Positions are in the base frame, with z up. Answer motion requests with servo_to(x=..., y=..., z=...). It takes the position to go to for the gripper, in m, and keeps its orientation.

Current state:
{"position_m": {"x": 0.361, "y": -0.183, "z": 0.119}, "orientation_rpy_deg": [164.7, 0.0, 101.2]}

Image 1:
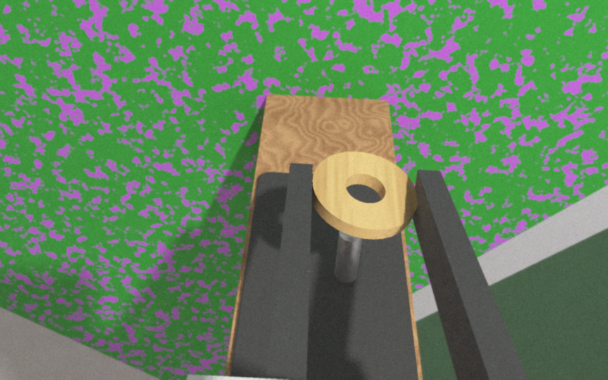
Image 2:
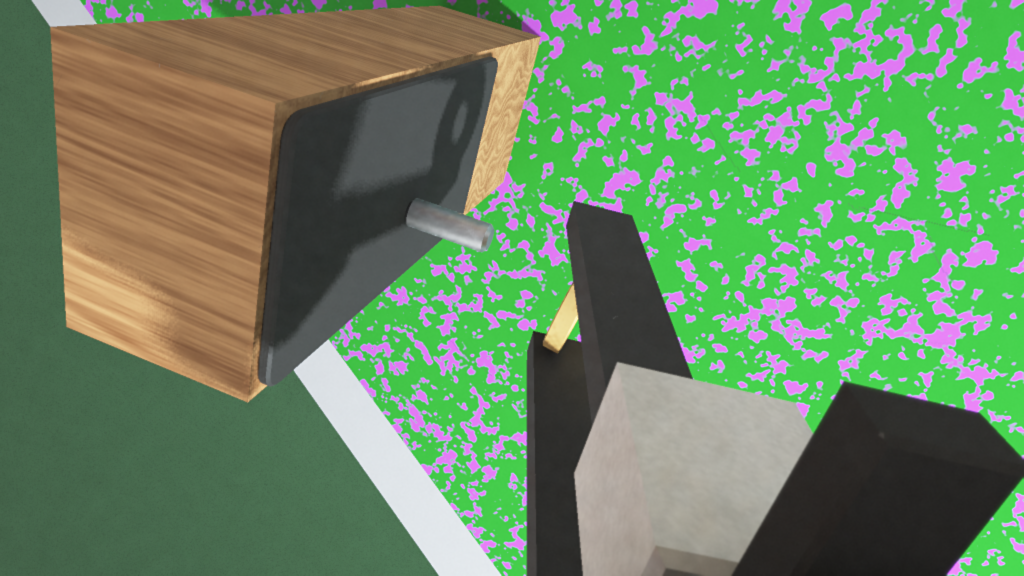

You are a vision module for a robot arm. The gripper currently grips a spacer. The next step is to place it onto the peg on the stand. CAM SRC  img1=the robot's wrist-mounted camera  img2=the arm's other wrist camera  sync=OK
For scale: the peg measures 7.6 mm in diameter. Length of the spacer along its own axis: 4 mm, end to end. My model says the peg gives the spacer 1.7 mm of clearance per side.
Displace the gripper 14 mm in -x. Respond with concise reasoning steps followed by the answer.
Now at {"x": 0.361, "y": -0.183, "z": 0.119}
Move by {"x": -0.014, "y": 0.000, "z": 0.000}
x: 0.361 - 0.014 = 0.347
y: -0.183 + 0.000 = -0.183
z: 0.119 + 0.000 = 0.119
So: servo_to(x=0.347, y=-0.183, z=0.119)
